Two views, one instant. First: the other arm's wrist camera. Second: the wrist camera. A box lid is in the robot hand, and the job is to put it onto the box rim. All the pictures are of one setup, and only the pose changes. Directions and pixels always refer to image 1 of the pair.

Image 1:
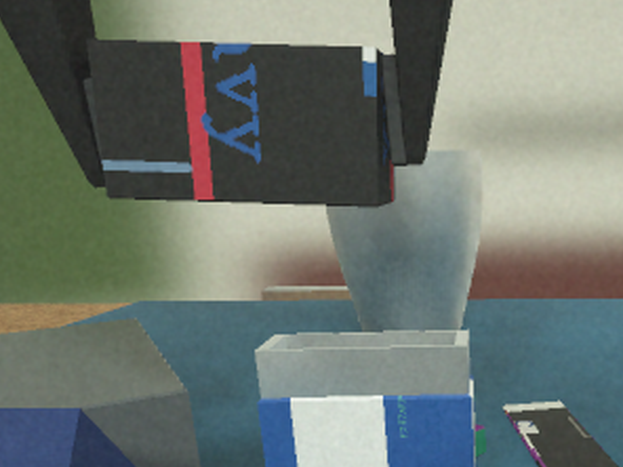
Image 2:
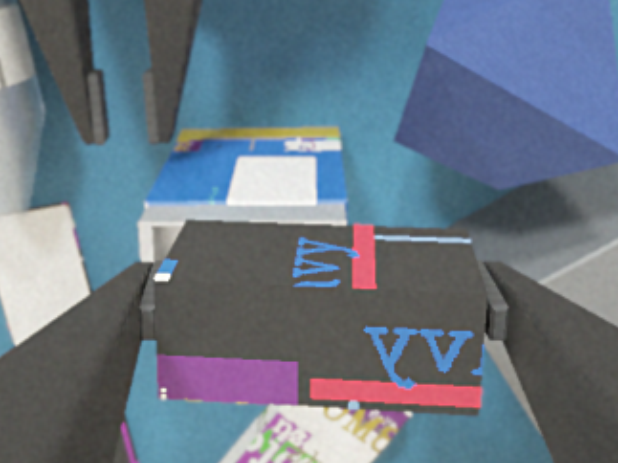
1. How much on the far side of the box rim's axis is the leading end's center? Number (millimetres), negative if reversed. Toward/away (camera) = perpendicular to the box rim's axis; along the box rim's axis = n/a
-3.7

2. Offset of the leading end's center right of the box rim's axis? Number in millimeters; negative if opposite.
-15.8

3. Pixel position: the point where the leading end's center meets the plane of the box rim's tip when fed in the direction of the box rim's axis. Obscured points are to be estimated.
(278, 351)

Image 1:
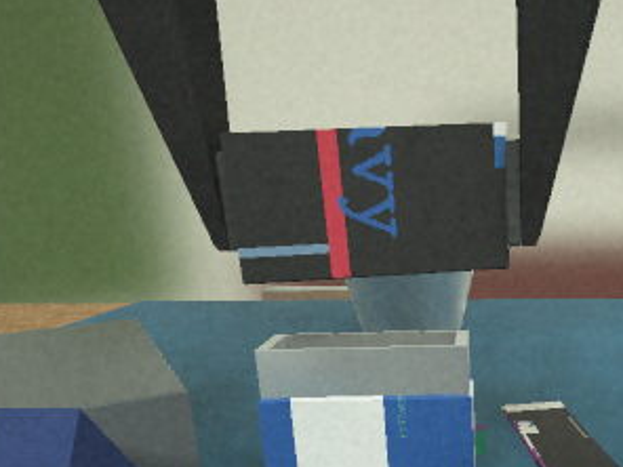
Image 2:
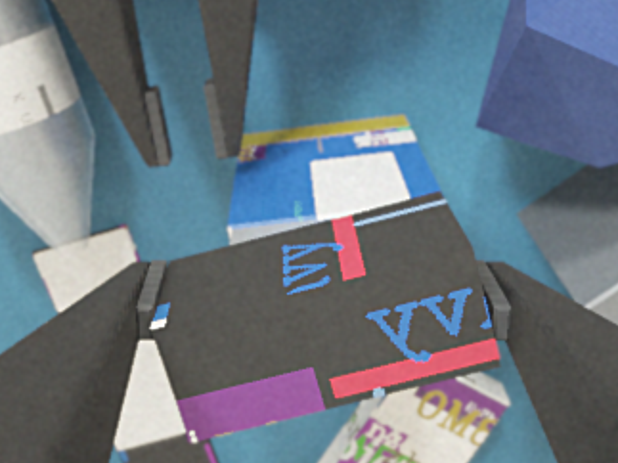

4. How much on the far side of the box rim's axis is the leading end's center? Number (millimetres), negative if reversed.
-7.5

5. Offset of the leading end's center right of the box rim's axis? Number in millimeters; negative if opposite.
3.2

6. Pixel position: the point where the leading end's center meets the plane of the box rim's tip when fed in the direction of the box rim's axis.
(384, 348)
